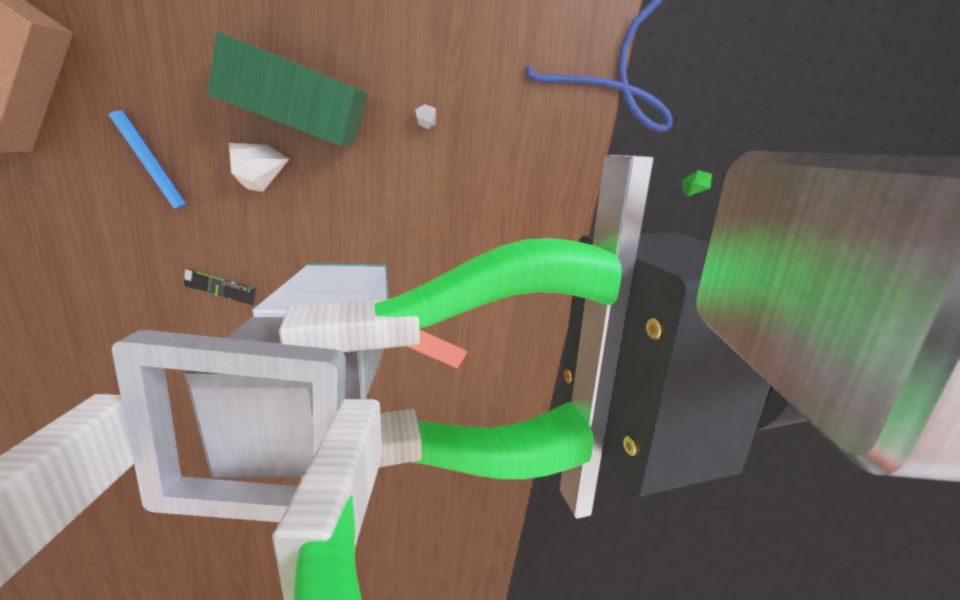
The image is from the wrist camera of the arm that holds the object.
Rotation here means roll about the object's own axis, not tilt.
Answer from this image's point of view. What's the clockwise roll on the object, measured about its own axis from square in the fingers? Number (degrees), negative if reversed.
5
